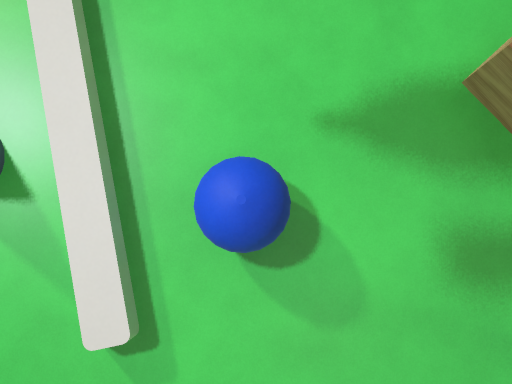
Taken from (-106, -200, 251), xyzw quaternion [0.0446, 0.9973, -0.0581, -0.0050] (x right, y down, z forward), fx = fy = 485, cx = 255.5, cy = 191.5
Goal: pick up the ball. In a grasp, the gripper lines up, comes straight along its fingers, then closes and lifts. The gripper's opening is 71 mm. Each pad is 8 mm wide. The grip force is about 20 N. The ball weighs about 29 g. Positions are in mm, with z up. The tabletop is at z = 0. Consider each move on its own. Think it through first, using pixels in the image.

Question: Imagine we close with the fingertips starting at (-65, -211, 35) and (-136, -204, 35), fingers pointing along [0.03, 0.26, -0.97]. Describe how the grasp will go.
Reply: Open fingertips: (159, 230) and (319, 232)
Their height above the table: 35 mm
Way in: clear.
The fingers overlap it by 11 mm from their tips.
They meet a corner or a slope.
That's too steep for friction to hold.
Answer: It slips out of the fingers as they lift.

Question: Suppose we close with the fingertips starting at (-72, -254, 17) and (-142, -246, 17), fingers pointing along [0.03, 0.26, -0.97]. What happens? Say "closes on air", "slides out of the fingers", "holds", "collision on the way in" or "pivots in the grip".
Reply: Open fingertips: (173, 144) and (318, 146)
Their height above the table: 17 mm
Way in: clear.
Between the pads: nothing. They close 3 mm to the side of it.
Answer: closes on air
